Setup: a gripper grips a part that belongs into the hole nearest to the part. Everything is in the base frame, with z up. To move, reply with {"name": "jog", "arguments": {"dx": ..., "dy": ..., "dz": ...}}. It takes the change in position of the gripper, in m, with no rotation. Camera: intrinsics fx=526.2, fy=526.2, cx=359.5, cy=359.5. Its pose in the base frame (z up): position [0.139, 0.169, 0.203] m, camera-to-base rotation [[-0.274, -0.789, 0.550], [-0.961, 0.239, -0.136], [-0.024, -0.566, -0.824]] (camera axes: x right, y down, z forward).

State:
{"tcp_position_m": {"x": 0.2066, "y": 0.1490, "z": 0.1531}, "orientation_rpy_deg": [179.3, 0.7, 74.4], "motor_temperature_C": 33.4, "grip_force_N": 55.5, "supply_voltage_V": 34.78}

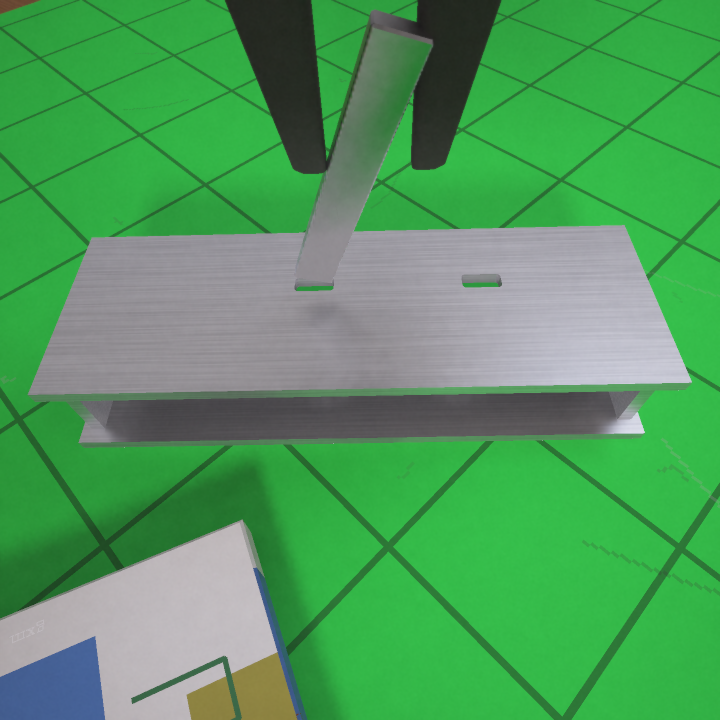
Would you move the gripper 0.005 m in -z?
{"name": "jog", "arguments": {"dx": 0.0000, "dy": 0.0000, "dz": -0.0050}}
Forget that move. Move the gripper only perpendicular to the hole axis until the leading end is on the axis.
{"name": "jog", "arguments": {"dx": 0.0027, "dy": -0.0003, "dz": 0.0000}}
